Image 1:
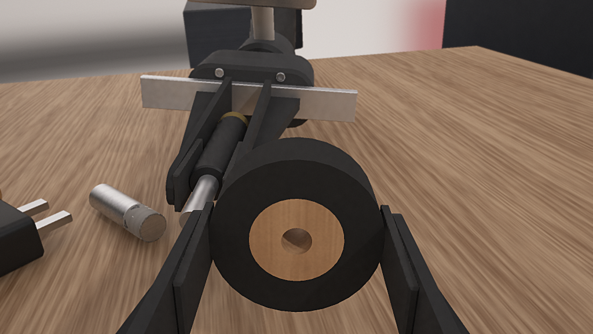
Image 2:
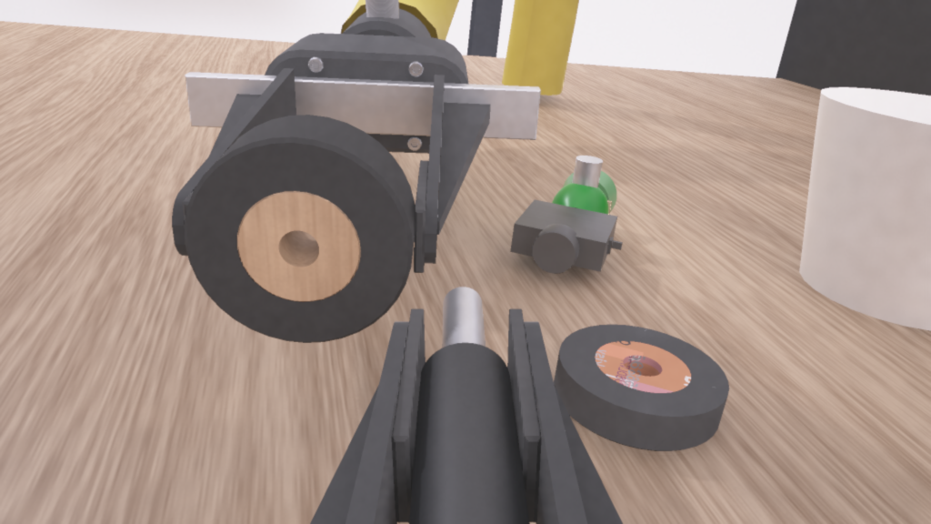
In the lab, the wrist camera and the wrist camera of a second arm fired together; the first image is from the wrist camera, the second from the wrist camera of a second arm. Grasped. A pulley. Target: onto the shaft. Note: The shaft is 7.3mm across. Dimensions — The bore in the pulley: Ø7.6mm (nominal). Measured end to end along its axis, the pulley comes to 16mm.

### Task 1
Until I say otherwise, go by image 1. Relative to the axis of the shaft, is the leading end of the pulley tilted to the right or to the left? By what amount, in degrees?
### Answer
0°
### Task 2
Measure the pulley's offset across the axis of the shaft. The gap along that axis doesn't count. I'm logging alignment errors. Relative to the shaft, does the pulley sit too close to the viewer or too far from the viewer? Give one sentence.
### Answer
It sits too close to the viewer.
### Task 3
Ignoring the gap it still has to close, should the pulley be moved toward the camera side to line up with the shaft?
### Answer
No
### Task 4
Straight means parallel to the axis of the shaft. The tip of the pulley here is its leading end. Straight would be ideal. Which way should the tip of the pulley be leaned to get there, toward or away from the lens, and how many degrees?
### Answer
Toward the lens, 2°
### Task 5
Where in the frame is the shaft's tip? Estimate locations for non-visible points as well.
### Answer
(191, 222)
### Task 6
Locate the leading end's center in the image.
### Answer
(297, 209)
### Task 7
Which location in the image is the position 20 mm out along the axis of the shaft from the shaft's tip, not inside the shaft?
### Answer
(173, 264)
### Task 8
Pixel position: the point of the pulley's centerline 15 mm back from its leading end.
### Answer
(296, 238)
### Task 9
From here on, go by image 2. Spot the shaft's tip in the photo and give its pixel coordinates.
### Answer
(462, 304)
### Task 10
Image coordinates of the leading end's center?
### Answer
(299, 249)
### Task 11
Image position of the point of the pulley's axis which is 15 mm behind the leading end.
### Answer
(312, 218)
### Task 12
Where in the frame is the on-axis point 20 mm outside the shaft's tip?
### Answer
(461, 260)
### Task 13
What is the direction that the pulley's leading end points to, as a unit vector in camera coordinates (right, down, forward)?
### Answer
[0.03, 0.44, -0.90]
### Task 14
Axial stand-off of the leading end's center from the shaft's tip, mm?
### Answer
5 mm
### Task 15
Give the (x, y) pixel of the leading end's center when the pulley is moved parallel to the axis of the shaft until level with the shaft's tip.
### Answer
(293, 259)
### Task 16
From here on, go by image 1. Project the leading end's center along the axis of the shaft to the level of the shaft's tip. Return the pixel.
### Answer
(297, 200)
